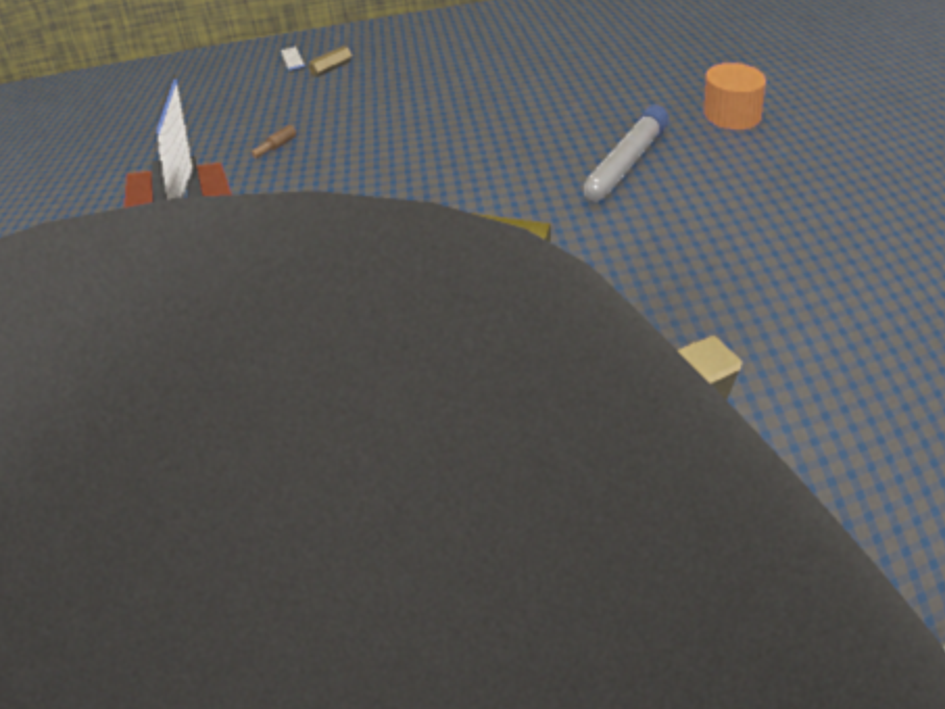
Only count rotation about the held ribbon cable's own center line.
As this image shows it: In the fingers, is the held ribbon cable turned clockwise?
Yes
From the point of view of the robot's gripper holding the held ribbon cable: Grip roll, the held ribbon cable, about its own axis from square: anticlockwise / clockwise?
Clockwise
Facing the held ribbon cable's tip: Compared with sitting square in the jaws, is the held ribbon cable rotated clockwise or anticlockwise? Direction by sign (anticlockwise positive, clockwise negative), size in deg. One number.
24
